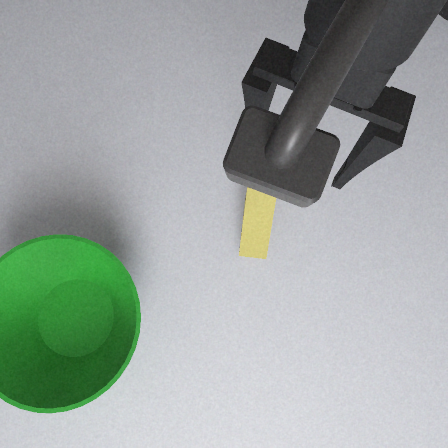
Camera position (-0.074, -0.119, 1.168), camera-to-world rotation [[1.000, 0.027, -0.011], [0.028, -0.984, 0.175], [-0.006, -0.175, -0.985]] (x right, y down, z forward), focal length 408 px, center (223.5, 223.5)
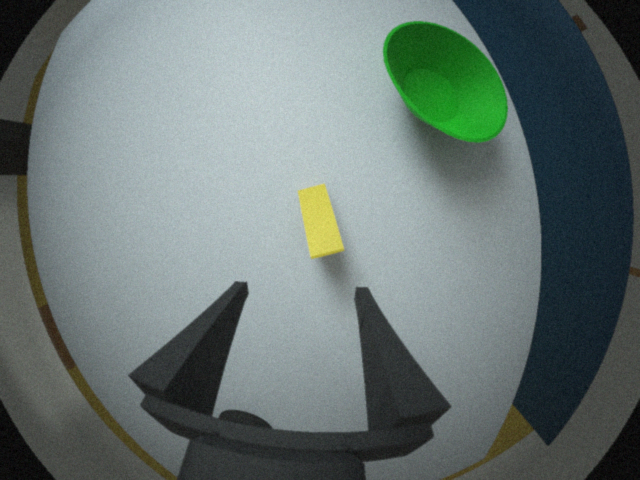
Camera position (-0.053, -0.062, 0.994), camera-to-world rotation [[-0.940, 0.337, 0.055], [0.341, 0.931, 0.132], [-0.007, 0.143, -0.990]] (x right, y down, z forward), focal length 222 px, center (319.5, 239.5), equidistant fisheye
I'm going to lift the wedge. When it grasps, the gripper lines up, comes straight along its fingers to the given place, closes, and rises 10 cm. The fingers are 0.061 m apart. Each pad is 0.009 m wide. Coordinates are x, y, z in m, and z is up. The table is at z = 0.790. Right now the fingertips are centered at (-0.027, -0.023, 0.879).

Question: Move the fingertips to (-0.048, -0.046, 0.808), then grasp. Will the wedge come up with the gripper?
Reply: Yes.

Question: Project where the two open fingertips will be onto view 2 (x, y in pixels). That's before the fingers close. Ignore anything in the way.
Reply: (285, 226) and (357, 228)

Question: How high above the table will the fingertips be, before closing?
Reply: 0.018 m

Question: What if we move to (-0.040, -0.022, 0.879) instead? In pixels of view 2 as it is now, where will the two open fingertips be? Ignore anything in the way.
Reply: (268, 281) and (376, 285)

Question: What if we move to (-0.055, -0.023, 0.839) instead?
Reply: (299, 257) and (382, 259)

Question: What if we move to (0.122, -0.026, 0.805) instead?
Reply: (160, 296) and (203, 304)

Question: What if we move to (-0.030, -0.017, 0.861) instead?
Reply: (264, 285) and (358, 289)
